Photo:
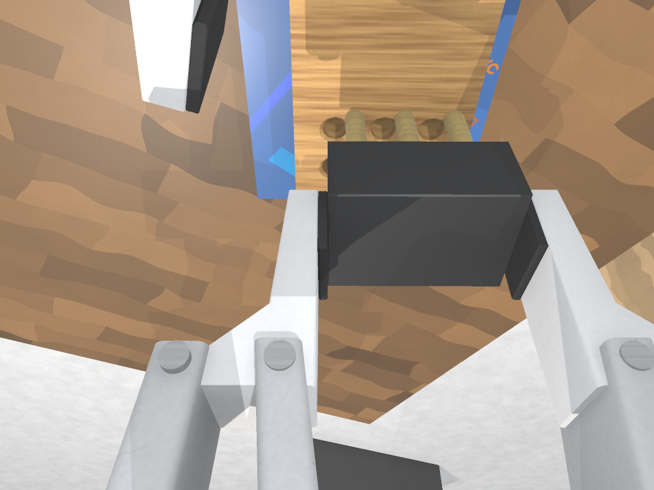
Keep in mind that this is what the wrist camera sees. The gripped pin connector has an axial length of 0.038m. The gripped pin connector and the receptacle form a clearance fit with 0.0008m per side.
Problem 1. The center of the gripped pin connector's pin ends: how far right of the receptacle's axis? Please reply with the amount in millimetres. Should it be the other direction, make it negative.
5.5
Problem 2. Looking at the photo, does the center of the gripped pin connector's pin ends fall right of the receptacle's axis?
yes
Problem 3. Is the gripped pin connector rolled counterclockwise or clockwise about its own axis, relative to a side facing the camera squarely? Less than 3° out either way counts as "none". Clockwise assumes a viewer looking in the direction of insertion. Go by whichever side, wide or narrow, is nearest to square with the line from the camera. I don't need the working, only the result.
clockwise
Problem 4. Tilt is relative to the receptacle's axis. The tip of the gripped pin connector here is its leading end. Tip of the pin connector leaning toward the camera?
No
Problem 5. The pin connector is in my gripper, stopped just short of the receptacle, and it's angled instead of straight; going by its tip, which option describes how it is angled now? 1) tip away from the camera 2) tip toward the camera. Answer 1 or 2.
1
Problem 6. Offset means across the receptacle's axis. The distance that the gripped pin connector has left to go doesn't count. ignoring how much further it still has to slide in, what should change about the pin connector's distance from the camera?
make it farther
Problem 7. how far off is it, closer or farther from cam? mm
closer, 2.6 mm
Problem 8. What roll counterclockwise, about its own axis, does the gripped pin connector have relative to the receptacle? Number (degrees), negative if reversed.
1
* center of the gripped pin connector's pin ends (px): [401, 140]
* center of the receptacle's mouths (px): [381, 150]
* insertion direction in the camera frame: [0.00, -0.74, 0.67]
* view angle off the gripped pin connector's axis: 33°
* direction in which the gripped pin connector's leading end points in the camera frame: [0.00, -0.70, 0.72]
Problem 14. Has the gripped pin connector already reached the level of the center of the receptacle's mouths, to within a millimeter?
yes
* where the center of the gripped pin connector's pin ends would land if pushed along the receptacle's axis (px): [401, 138]
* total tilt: 3°
